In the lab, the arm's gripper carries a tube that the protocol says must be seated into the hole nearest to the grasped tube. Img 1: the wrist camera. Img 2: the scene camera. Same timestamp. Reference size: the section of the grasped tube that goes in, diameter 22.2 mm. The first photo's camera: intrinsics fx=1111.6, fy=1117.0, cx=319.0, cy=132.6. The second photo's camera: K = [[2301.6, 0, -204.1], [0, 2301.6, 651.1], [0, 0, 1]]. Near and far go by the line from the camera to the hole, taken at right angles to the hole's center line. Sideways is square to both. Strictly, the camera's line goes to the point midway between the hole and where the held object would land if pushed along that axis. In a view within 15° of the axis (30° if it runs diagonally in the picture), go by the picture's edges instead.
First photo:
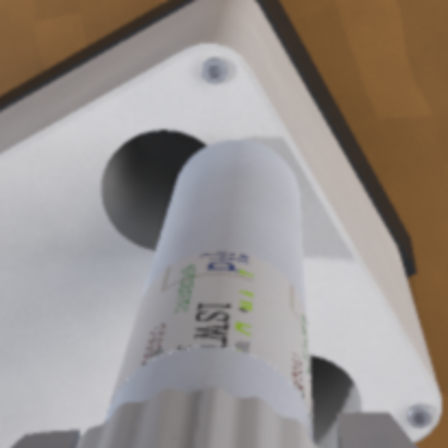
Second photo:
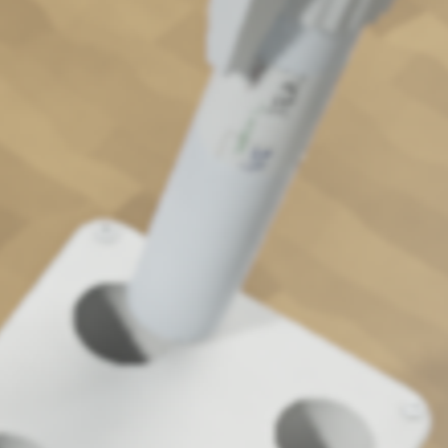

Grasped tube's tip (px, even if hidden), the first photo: (237, 198)
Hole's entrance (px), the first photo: (165, 191)
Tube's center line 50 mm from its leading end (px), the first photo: (223, 314)
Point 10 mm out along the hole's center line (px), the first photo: (159, 209)
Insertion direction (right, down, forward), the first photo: [-0.03, -0.25, 0.97]
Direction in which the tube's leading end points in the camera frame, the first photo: [-0.03, -0.25, 0.97]
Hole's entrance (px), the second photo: (122, 323)
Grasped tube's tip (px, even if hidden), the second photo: (176, 301)
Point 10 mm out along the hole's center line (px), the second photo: (134, 295)
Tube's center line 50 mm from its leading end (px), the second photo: (244, 148)
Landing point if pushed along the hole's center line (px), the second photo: (174, 307)
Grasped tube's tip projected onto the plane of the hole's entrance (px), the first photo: (237, 195)
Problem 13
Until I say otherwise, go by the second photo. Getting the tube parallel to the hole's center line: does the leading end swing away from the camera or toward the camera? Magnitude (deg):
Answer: 0°
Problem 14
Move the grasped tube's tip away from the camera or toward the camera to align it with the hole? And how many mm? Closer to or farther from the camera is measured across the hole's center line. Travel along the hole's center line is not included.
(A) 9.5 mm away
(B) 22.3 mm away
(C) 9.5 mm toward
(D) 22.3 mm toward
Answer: C
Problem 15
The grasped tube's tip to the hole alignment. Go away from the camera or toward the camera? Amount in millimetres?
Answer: Toward, 9.5 mm
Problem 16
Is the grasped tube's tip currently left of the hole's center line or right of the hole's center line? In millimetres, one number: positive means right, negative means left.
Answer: 8.8
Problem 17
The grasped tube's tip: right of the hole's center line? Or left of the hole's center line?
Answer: Right
